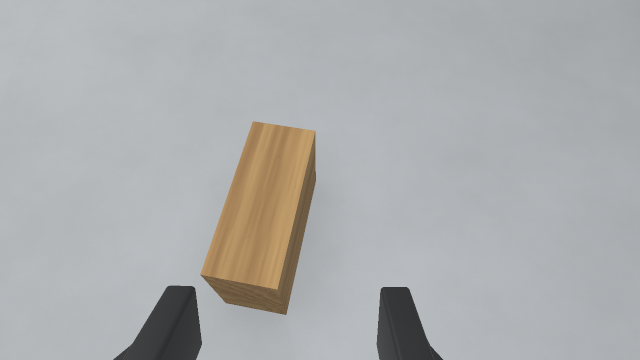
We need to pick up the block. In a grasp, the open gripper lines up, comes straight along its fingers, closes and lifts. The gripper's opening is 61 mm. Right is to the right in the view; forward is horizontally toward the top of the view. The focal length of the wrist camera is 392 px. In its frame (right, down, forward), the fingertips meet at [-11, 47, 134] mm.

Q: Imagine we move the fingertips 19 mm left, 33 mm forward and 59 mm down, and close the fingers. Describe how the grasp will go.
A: It's held firmly, and lifts cleanly.

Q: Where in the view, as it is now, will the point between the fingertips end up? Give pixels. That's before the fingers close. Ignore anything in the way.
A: [261, 271]

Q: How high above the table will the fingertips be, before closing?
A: 20 mm

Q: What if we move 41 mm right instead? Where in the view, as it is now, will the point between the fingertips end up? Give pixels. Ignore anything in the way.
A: [409, 316]

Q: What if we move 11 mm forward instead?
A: [290, 284]

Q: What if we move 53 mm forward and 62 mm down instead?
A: [299, 237]

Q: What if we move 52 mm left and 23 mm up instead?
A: [104, 300]

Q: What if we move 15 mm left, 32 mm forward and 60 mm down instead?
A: [268, 274]

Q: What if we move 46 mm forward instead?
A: [293, 197]

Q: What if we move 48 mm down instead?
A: [295, 337]
